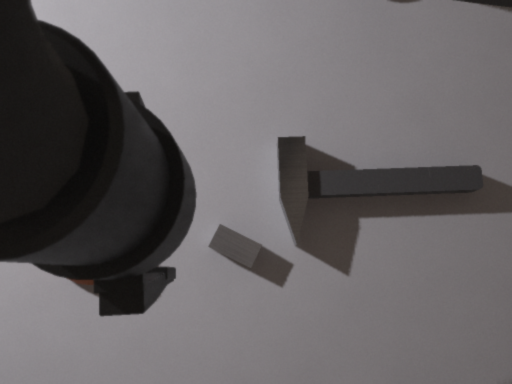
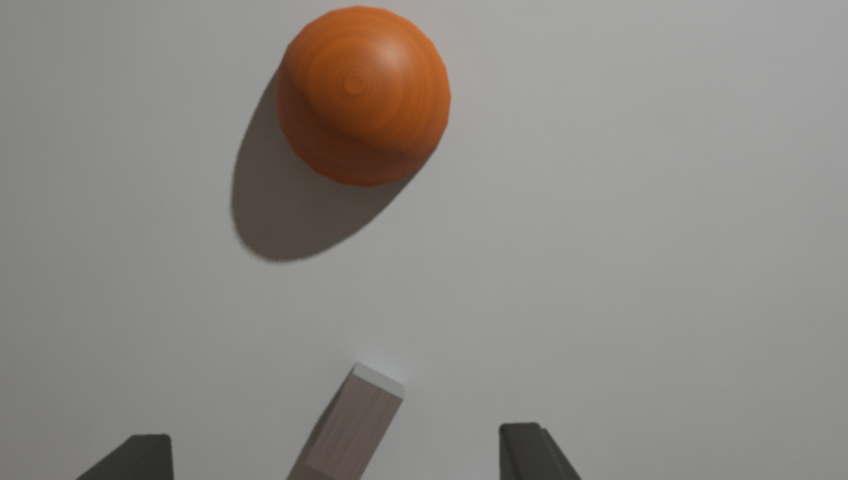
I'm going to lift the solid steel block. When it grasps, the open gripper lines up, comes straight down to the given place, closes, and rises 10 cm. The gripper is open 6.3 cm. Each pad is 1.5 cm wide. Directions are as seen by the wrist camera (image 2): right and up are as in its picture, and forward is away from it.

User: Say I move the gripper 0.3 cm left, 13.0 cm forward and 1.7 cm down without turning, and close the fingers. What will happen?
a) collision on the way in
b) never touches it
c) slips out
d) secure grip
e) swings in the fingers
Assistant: d

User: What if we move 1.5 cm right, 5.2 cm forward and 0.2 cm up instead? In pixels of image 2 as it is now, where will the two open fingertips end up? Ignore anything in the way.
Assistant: (307, 391) and (524, 384)

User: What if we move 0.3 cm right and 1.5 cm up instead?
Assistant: (188, 401) and (512, 391)

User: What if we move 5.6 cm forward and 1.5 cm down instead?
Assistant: (259, 448) and (473, 441)
